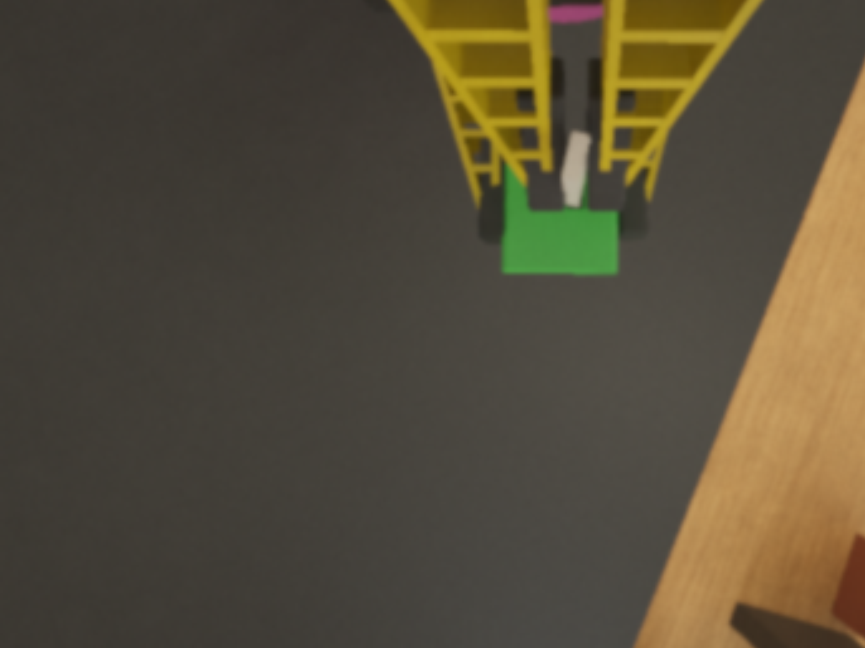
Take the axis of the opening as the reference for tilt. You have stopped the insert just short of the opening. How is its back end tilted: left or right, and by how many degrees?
Right, 2°
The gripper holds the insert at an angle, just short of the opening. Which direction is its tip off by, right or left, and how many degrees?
Left, 2 degrees
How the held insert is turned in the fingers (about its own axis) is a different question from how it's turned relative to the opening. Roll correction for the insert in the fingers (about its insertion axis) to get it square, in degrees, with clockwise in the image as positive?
-13°
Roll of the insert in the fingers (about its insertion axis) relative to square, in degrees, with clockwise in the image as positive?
13°
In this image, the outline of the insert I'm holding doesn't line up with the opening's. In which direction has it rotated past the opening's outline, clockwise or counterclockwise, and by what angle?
Clockwise, 12°.
